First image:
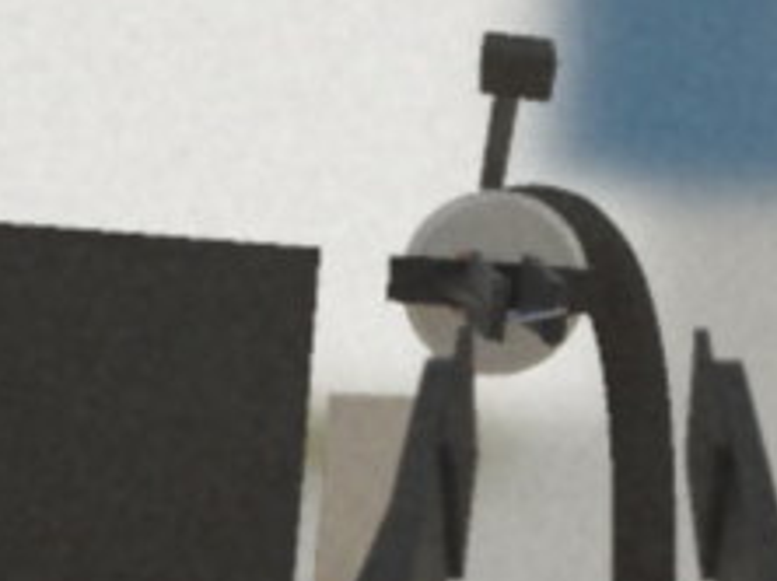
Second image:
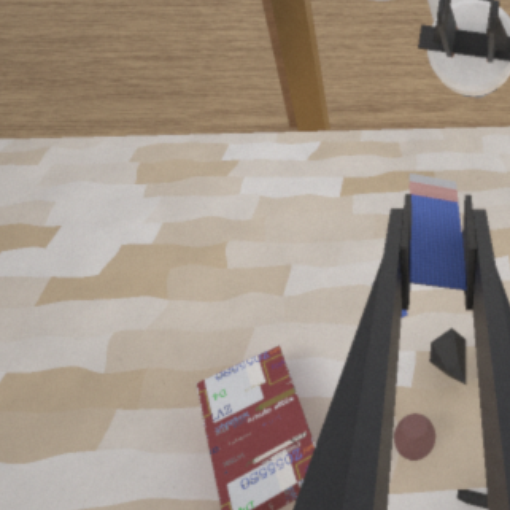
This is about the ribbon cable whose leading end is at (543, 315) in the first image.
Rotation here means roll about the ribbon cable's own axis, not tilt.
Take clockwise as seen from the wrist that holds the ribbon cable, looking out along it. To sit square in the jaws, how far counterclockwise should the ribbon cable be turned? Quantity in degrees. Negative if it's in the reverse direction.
+14.7
